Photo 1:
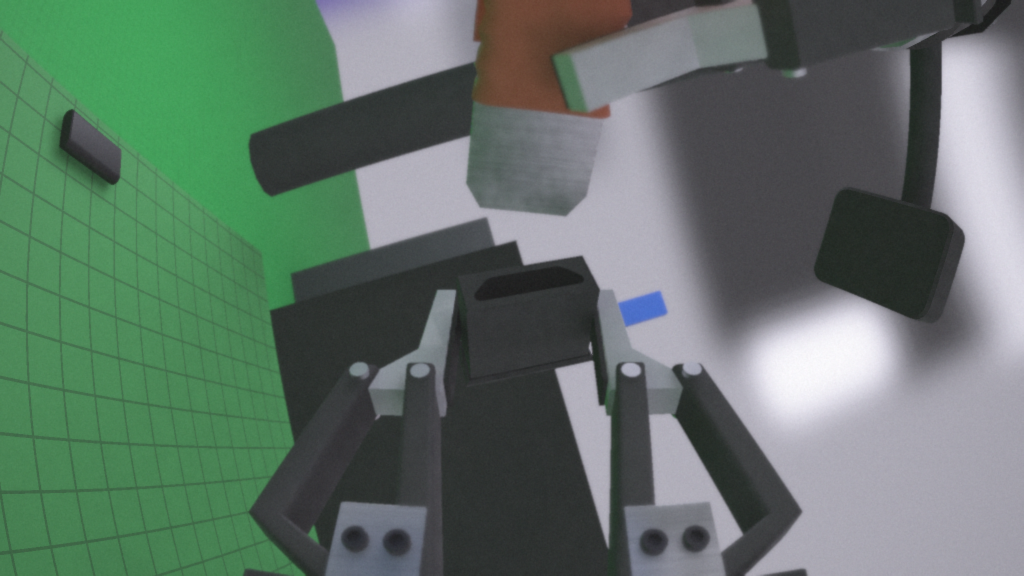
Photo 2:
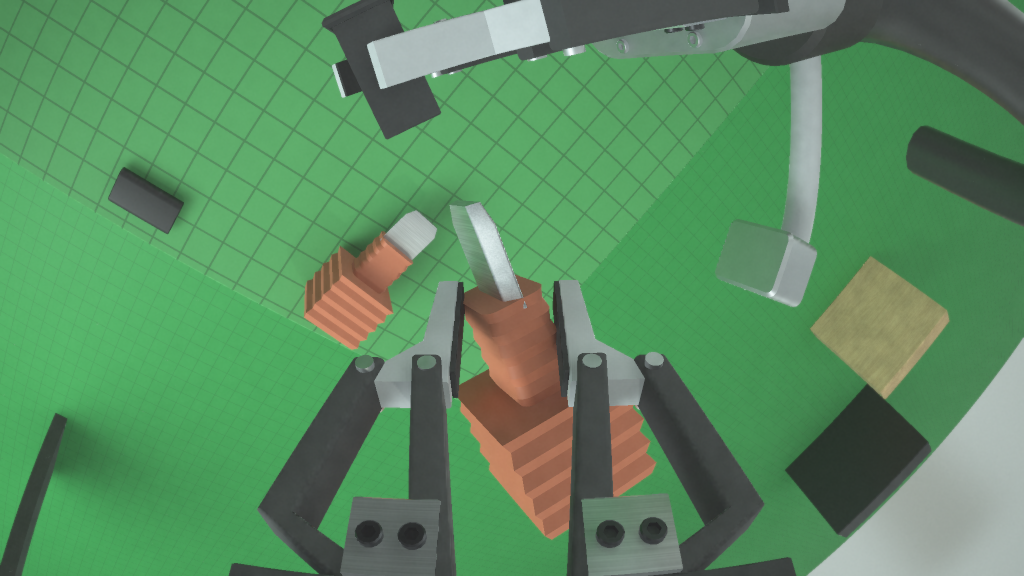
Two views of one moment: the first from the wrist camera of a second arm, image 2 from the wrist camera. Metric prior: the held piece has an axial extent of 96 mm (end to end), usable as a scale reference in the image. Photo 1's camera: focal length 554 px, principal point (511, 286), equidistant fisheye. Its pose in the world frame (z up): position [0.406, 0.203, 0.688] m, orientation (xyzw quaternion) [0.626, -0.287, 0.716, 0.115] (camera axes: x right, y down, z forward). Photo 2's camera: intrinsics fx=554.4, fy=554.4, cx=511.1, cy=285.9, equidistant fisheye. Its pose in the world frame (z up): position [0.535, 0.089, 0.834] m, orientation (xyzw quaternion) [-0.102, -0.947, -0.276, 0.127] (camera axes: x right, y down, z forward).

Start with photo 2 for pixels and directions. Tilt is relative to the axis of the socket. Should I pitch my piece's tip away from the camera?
No.

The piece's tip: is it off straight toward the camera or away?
Away, by 7.2°.

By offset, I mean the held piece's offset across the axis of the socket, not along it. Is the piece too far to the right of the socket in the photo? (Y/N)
Y

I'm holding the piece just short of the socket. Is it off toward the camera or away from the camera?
It's off away from the camera.

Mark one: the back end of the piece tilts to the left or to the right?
left

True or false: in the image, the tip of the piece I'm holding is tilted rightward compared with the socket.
True

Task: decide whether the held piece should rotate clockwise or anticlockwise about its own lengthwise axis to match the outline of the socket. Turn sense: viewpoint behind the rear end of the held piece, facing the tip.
Anticlockwise

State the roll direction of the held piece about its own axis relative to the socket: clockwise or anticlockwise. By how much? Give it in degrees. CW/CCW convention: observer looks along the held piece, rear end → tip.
Clockwise, 14.9 deg
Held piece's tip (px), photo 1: (523, 208)
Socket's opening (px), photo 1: (527, 281)
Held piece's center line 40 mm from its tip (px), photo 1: (550, 30)
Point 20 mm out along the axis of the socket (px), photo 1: (531, 220)
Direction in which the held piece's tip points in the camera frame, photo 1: [-0.12, 0.77, 0.63]
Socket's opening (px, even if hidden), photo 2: (411, 119)
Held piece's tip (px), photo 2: (462, 203)
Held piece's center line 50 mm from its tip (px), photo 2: (525, 362)
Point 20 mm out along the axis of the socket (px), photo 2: (444, 189)
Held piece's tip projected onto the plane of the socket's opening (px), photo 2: (420, 114)
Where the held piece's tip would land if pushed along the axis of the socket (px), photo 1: (519, 290)

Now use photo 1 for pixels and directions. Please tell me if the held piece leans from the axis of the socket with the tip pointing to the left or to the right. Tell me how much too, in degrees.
Left, 5.6 deg

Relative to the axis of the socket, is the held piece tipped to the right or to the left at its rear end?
Right
